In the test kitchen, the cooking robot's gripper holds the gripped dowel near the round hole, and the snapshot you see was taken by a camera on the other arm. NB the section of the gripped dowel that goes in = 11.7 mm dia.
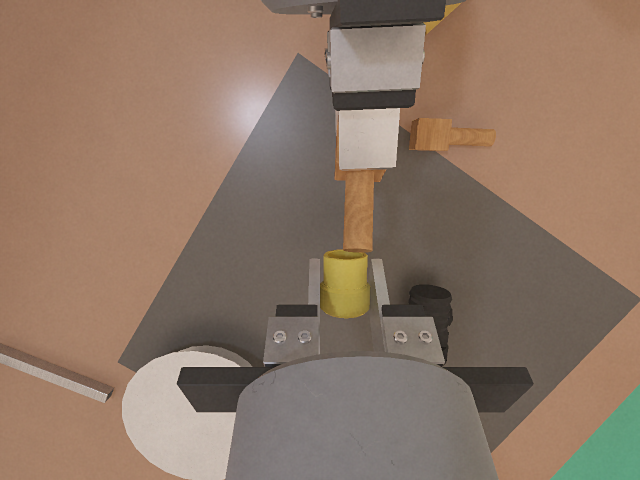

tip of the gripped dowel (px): (357, 250)
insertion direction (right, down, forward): [0.00, 0.98, 0.21]
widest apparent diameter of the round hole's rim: 35 px
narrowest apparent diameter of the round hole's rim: 9 px

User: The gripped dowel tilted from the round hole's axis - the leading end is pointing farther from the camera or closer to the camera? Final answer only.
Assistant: closer

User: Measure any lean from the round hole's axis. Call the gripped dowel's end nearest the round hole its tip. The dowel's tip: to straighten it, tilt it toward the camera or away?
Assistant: Away, by 22°.
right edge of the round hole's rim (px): (363, 254)

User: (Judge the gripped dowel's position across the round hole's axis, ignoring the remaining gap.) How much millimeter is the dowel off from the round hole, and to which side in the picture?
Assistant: 5 mm to the right

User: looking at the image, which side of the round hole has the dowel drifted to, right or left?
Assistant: right
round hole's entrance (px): (345, 254)
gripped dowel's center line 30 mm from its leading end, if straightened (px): (359, 174)
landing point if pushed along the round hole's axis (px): (357, 256)
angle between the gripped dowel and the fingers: 40°

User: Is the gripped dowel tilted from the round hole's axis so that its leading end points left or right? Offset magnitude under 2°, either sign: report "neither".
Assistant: neither

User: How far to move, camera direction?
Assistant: 3 mm away from the camera.

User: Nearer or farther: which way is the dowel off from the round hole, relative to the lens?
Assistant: Nearer
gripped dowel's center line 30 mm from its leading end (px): (359, 179)
